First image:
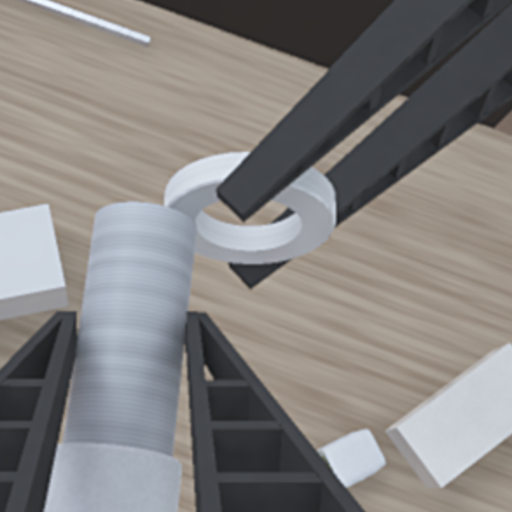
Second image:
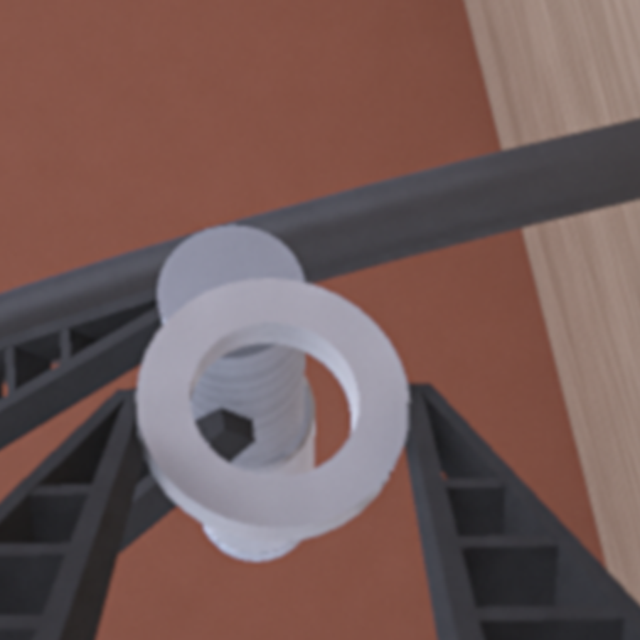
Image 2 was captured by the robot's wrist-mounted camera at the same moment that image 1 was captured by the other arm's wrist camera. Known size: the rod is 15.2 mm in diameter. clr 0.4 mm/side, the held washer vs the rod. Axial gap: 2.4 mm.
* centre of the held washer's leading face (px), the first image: (248, 225)
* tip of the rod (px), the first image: (146, 224)
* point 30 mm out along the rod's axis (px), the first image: (167, 49)
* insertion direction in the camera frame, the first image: [-0.11, 0.95, -0.30]
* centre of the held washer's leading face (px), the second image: (271, 416)
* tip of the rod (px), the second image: (231, 290)
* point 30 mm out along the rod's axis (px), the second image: (211, 125)
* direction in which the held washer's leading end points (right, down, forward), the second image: [-0.11, 0.38, 0.92]
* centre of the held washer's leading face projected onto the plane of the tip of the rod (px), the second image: (271, 424)
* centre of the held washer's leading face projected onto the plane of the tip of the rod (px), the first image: (246, 240)
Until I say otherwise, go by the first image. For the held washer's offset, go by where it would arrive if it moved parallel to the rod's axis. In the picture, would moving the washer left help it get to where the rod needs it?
Yes
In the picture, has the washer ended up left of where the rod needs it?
No
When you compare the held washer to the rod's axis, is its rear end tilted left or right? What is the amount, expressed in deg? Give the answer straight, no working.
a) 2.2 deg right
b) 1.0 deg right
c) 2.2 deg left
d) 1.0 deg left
c
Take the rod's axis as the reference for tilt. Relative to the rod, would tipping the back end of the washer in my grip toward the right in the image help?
Yes
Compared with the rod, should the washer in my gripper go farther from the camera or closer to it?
It should go closer to the camera.
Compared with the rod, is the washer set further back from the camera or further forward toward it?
Further back
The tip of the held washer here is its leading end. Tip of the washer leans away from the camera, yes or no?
No
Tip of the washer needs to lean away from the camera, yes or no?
Yes
